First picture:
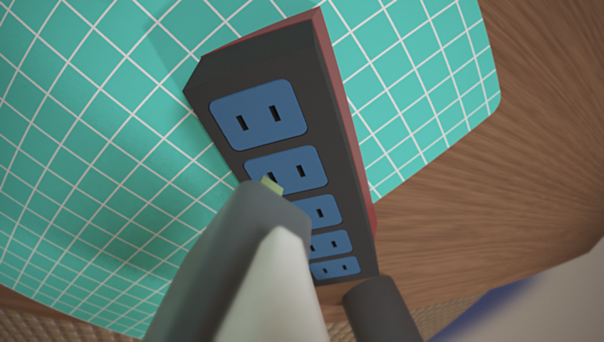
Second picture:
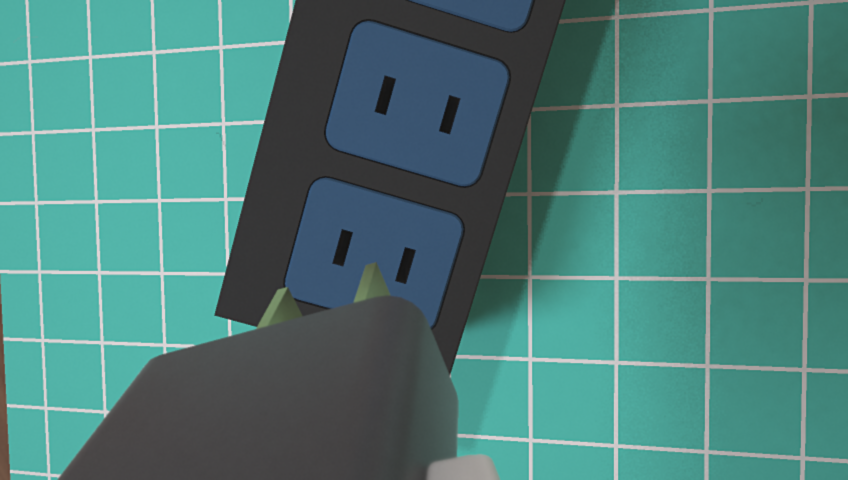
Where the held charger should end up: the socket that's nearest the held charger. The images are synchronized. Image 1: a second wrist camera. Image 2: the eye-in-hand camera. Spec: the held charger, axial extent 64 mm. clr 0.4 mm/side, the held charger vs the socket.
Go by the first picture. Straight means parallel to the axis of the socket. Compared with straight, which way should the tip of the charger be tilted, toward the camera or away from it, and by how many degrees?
Toward the camera, 17.7°
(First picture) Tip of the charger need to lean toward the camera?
Yes
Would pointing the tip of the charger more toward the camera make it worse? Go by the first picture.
No
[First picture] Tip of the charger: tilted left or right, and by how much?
Right by 8.4°
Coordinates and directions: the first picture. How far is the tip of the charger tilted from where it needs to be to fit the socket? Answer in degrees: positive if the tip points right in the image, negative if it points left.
+8.4°
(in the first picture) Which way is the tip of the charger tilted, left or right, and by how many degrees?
Right, 8.4 degrees
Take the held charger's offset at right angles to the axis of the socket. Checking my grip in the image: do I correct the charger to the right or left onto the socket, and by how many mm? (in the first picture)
Left, 3.3 mm
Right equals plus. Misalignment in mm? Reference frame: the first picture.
3.3 mm
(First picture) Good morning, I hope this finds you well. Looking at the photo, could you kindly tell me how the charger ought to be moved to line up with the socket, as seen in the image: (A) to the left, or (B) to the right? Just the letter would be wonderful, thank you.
A
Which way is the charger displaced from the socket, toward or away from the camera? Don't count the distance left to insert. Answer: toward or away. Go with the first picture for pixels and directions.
toward
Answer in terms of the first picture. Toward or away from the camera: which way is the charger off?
Toward the camera
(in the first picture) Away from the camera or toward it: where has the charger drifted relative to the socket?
Toward it
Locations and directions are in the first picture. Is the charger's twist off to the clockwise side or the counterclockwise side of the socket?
counterclockwise
